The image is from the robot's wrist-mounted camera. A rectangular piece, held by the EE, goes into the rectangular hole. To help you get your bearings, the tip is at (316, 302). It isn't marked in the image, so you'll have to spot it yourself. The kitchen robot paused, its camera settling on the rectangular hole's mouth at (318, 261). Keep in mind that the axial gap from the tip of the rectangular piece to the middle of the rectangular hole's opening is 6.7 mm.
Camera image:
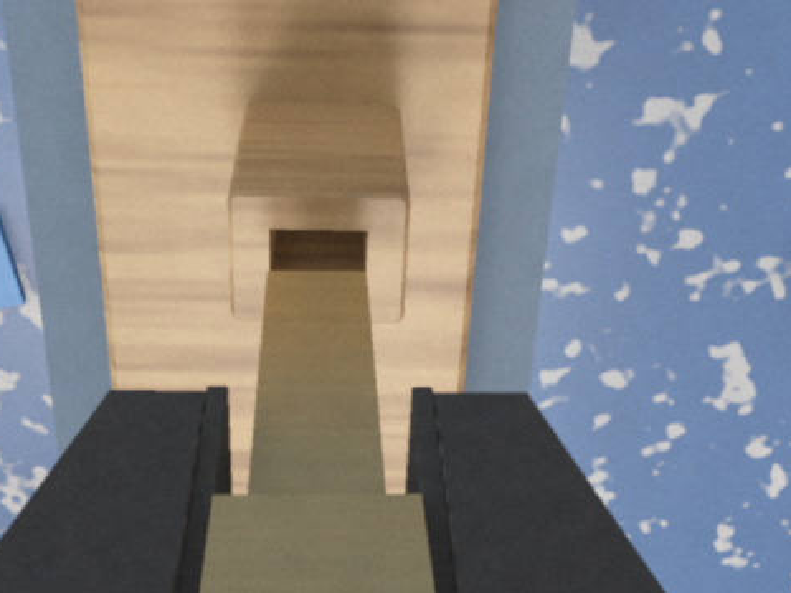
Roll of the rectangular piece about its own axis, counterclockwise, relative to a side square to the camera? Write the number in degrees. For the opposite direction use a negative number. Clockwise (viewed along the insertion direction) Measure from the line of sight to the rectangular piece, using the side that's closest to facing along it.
-1
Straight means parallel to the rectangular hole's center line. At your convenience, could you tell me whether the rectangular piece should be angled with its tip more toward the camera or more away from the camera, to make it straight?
Toward
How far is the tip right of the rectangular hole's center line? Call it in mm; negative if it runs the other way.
0.0
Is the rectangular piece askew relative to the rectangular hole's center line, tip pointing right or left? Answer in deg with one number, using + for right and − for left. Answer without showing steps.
-1
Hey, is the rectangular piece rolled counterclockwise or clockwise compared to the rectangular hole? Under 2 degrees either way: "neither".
neither
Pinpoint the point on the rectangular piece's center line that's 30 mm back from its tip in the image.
(316, 546)
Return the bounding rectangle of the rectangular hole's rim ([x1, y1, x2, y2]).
[268, 228, 368, 292]
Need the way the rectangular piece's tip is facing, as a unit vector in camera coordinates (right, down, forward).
[-0.05, -0.40, 0.91]
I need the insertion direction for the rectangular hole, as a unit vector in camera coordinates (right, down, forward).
[-0.02, -0.48, 0.87]
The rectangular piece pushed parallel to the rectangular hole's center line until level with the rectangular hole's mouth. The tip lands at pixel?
(318, 260)
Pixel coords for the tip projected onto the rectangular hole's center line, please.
(316, 303)
